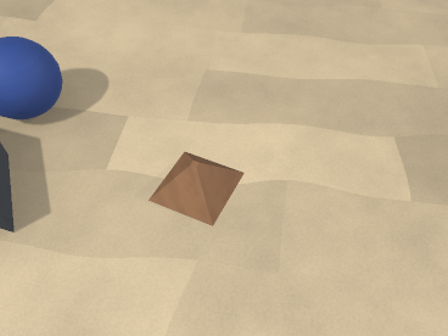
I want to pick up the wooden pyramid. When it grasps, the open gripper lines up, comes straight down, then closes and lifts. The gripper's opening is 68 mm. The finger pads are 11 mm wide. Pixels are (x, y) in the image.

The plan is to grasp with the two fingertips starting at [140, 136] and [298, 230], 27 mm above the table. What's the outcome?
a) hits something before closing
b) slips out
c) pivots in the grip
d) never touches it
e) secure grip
d
